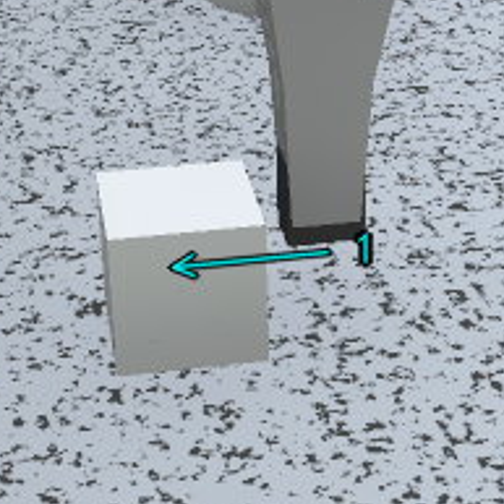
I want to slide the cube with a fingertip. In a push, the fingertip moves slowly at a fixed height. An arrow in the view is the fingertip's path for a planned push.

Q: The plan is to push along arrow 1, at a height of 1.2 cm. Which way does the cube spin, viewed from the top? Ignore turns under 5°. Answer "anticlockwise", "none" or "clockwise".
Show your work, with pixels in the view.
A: The push goes from [328, 252] to [173, 267].
In the view, it goes mostly left.
The center of mass is at [181, 265]. Projected to the push's height, it's at [181, 282].
The push's line passes above the center of mass.
Pushing left, above the center of mass, turns it counterclockwise.
Answer: anticlockwise
